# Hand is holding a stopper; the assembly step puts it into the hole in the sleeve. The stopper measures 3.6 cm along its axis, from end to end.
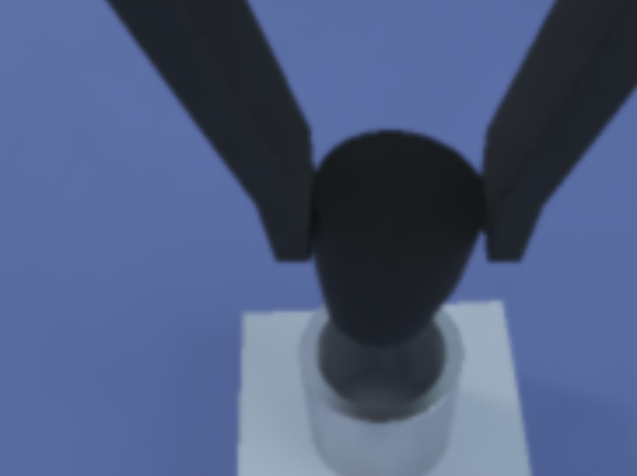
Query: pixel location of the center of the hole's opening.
(381, 350)

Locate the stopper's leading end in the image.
(378, 300)

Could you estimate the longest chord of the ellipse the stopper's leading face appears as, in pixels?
108 px

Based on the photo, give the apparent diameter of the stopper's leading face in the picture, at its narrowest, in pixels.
89 px

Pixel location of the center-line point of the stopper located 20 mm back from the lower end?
(390, 245)

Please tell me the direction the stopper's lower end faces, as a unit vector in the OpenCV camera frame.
[-0.11, 0.62, 0.77]

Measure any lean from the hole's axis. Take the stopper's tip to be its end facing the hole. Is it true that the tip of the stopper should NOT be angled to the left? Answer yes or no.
yes

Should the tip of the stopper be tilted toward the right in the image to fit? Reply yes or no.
yes

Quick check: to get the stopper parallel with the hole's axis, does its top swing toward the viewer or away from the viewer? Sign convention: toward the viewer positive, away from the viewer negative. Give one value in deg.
-0.7

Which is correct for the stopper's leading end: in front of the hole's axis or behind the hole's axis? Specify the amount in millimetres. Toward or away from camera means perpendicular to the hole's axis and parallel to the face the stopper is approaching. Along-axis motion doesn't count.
In front, 2 mm

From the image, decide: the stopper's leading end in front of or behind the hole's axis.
In front

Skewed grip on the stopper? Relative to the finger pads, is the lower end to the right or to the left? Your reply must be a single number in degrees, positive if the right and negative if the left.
-6.7

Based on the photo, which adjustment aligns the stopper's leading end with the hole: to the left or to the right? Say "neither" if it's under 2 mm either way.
neither
